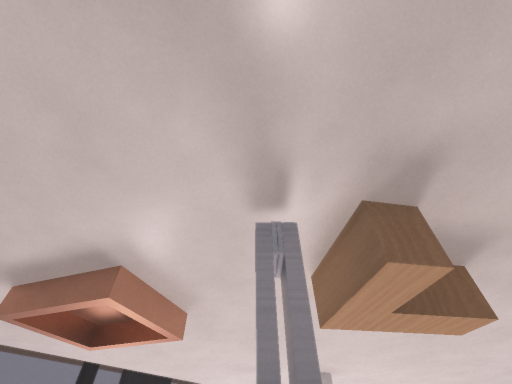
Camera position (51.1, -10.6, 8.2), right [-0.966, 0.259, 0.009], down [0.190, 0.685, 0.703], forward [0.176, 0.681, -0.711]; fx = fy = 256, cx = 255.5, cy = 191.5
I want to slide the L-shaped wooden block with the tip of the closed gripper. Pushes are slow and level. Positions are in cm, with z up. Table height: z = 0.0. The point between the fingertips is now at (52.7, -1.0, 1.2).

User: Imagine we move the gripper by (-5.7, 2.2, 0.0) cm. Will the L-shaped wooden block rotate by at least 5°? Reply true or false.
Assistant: true

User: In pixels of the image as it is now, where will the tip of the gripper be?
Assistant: (398, 241)

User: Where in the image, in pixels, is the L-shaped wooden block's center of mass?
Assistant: (390, 285)

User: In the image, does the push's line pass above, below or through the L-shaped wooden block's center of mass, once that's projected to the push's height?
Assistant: Above it
